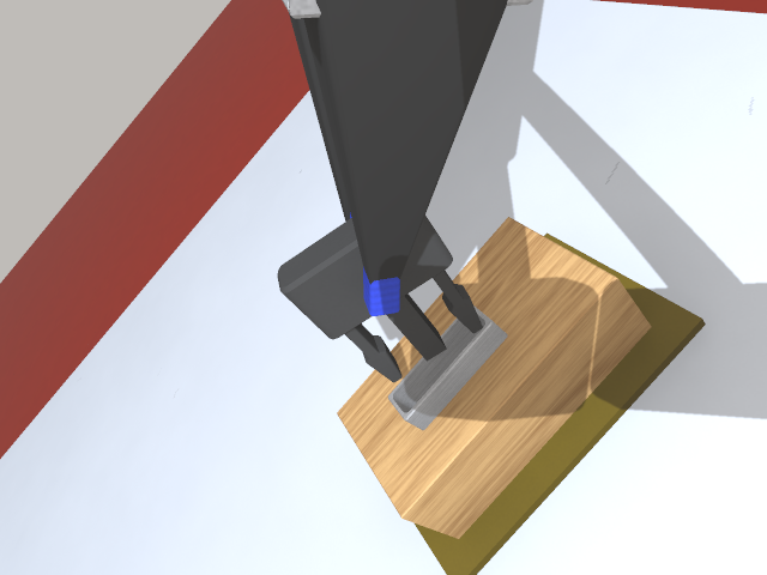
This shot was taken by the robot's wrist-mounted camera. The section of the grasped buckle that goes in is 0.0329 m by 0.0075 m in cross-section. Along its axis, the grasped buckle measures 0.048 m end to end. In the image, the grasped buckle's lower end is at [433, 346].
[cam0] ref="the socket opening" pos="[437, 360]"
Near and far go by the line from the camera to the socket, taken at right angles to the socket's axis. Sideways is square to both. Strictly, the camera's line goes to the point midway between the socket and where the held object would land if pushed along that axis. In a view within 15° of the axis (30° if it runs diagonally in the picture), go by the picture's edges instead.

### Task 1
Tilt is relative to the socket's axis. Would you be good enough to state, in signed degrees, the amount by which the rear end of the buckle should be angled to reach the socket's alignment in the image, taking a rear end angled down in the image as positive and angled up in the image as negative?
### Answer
+9.1°
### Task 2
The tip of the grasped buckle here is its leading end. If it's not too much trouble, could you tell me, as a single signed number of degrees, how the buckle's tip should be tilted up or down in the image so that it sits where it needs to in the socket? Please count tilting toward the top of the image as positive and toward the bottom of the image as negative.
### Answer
+9.1°
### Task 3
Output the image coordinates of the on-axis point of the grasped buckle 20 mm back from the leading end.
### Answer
[399, 306]
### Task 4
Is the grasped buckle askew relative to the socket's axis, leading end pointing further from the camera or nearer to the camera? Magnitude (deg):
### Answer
1.3° further
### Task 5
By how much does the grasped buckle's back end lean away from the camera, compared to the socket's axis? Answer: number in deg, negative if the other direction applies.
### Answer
-1.3
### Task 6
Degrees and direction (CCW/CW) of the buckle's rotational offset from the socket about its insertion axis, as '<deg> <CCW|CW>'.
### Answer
14.2 CW
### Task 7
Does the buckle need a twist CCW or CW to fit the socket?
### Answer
It needs a 14.2° twist CCW.
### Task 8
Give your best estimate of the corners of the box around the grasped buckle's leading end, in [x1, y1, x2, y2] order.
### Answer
[386, 310, 483, 383]
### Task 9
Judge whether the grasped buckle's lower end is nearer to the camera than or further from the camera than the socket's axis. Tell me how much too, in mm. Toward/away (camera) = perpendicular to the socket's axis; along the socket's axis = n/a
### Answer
2.1 mm further
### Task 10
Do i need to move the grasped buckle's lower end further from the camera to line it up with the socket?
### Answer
No
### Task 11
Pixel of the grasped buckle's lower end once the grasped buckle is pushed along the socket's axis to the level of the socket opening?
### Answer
[438, 350]
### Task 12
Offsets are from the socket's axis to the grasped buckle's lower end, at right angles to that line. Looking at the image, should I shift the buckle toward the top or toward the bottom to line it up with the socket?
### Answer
Shift it toward the bottom of the image.
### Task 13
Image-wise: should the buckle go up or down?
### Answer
Down
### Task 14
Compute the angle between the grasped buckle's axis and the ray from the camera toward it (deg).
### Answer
42.3
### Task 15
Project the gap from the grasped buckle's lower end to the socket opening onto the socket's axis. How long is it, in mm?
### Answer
2.6 mm
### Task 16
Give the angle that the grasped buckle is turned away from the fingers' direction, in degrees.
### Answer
30.8
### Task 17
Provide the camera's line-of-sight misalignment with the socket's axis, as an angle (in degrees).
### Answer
41.5
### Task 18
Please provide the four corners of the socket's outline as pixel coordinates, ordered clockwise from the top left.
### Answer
[469, 307], [487, 322], [405, 415], [390, 396]
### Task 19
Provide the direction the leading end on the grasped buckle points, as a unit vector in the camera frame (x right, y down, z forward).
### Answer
[0.49, 0.59, 0.64]
